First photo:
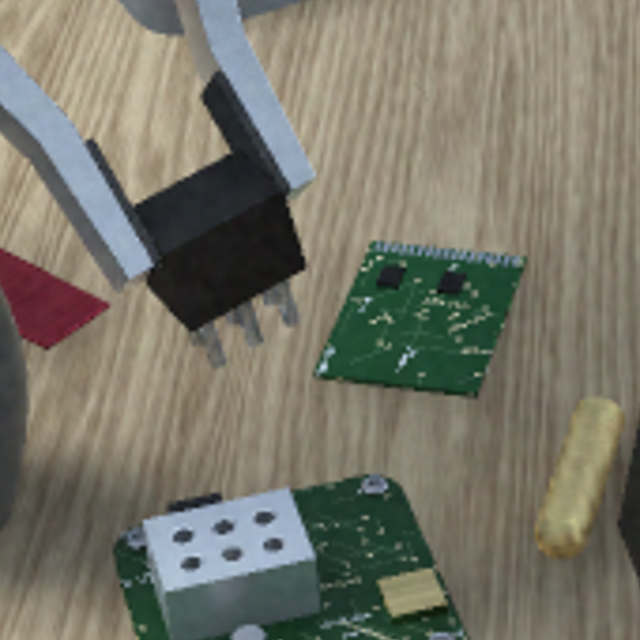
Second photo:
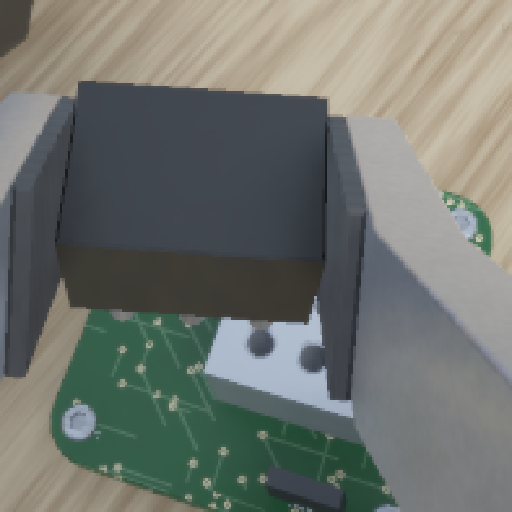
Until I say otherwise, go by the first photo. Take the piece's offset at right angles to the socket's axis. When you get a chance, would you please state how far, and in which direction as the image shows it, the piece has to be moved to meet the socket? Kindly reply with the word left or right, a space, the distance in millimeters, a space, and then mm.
left 7.8 mm
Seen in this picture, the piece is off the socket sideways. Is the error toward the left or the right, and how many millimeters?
Toward the right, 7.8 mm
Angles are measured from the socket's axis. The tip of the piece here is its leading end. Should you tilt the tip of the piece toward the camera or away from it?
toward
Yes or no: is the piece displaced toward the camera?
No
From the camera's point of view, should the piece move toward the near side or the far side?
Toward the near side.
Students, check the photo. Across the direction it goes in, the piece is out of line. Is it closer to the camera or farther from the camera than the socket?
Farther
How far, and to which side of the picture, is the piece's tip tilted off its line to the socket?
9° to the right
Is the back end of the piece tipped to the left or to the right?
left
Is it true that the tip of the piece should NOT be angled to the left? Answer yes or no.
no
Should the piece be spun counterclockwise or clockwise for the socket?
Clockwise
